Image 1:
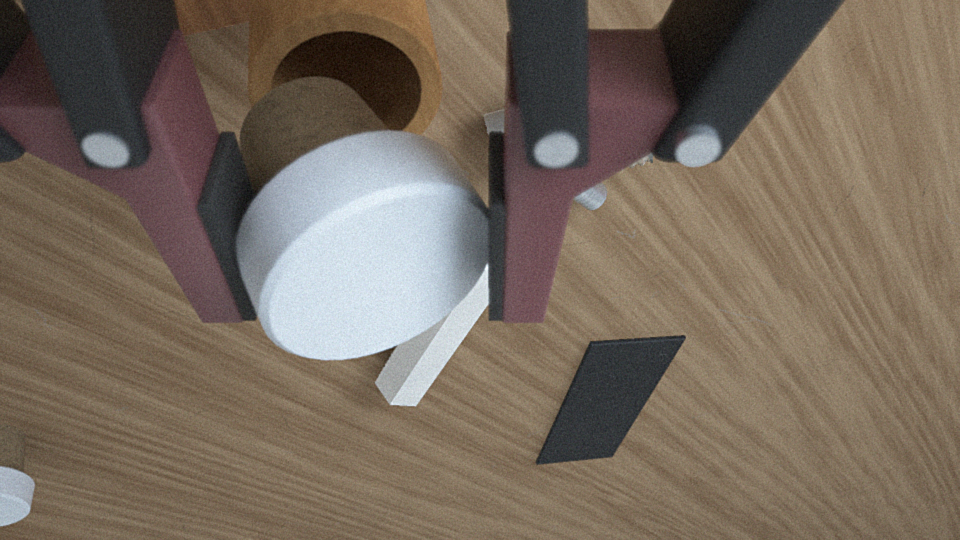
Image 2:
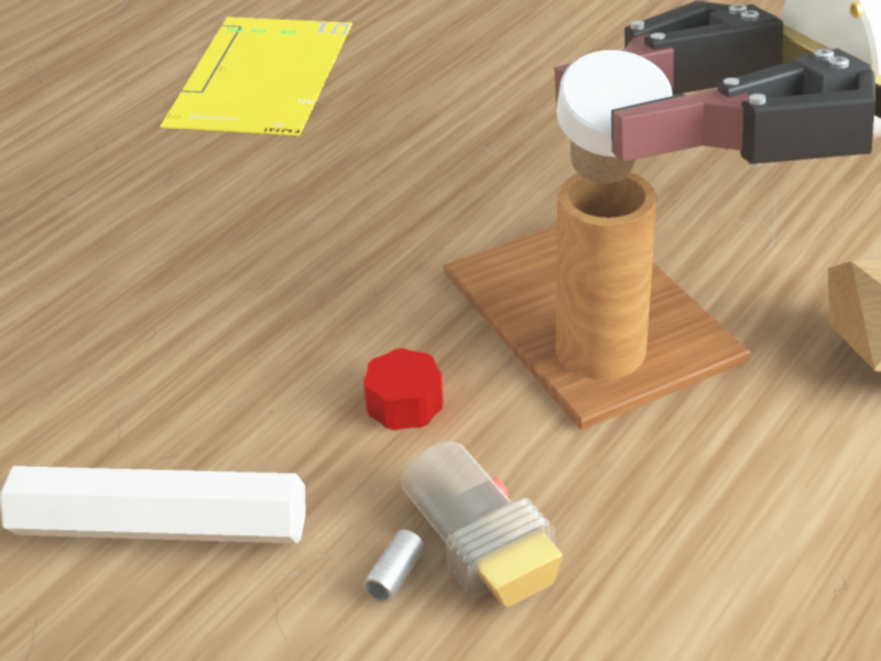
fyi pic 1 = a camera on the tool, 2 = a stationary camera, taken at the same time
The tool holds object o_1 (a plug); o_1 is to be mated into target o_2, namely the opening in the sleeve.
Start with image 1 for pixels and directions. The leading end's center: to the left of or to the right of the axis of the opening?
left

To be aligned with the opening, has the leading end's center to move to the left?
no

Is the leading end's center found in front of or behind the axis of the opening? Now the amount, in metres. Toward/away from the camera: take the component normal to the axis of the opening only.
in front, 0.0005 m

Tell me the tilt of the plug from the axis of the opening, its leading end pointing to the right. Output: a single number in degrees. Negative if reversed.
-18

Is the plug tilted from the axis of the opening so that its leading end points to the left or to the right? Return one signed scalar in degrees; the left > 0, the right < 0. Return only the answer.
+18
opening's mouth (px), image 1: (347, 95)
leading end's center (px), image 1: (304, 131)
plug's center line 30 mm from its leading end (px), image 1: (377, 266)
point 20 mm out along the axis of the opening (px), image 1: (356, 178)
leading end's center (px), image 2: (602, 159)
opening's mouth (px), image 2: (607, 195)
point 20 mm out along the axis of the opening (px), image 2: (609, 143)
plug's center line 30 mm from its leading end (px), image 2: (615, 96)
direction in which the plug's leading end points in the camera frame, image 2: [-0.04, 0.54, 0.84]
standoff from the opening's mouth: 0.0094 m
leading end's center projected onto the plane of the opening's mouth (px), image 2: (601, 182)
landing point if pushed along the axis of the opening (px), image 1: (302, 93)
